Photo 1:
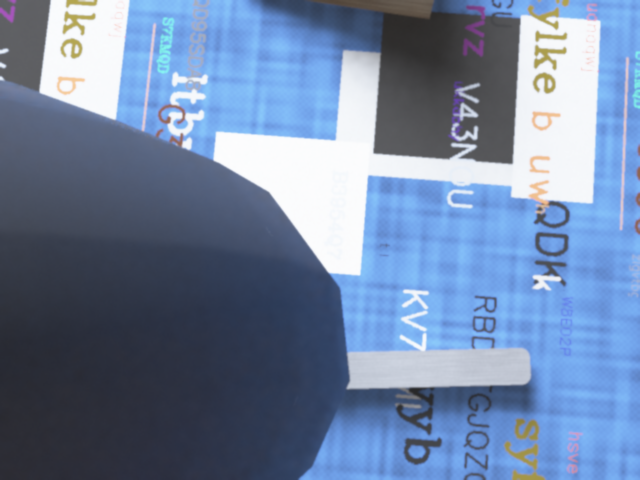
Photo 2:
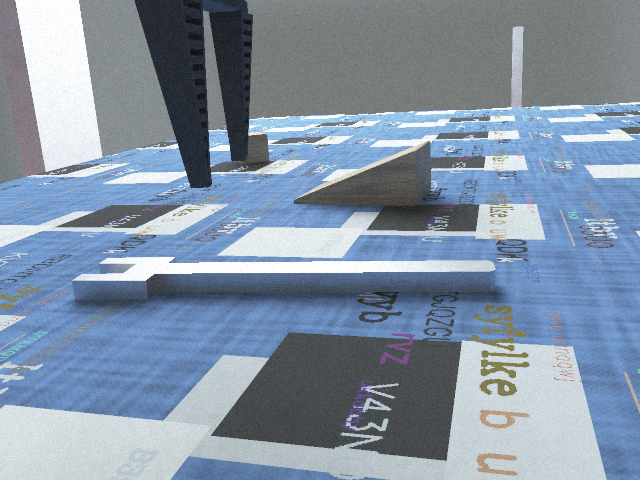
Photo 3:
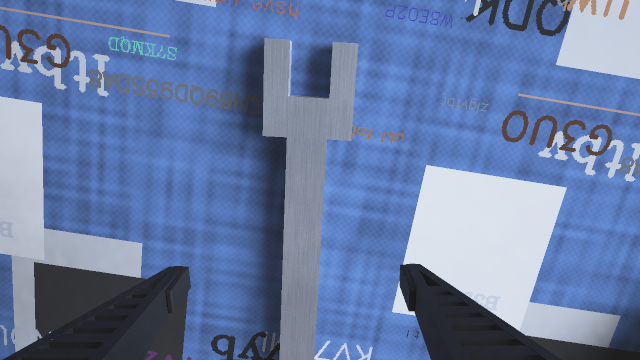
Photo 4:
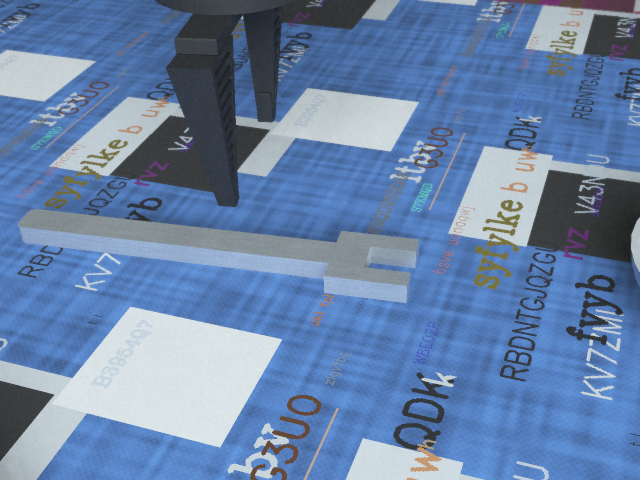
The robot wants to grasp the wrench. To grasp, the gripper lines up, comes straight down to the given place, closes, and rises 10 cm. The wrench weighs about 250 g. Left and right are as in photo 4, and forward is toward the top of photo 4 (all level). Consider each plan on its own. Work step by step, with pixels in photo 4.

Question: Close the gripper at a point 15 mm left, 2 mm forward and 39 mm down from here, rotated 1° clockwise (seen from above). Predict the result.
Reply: Open fingertips: (203, 272) and (240, 192)
Their height above the table: 16 mm
Way in: clear.
Between the pads: nothing. They close 7 mm short of it.
Answer: The fingers miss it, and close on air.

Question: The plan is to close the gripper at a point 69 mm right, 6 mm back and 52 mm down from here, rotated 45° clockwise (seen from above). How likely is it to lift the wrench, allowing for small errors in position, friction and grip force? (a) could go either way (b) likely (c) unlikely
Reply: Open fingertips: (352, 285) and (460, 233)
Their height above the table: 3 mm
Way in: a finger hits the wrench at (354, 279).
Answer: c

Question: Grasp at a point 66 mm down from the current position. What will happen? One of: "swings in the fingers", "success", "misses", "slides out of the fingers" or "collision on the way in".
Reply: Open fingertips: (244, 324) and (274, 240)
Their height above the table: -12 mm
Way in: a finger hits the table at (249, 307).
Answer: collision on the way in
